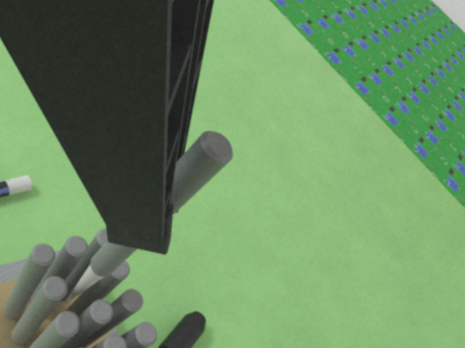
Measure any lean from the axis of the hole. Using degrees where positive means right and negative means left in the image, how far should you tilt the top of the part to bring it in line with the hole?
-2°
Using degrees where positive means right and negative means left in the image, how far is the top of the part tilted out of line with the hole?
2°
